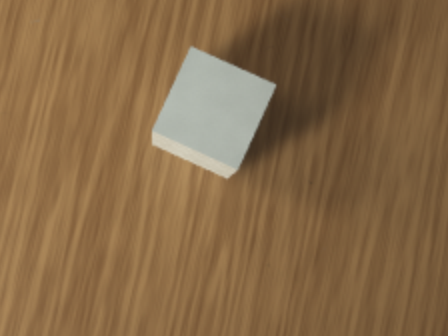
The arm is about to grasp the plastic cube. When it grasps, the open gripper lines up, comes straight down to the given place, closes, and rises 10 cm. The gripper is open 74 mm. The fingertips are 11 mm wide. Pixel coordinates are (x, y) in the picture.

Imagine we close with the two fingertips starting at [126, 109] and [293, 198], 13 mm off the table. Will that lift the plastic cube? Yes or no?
Yes
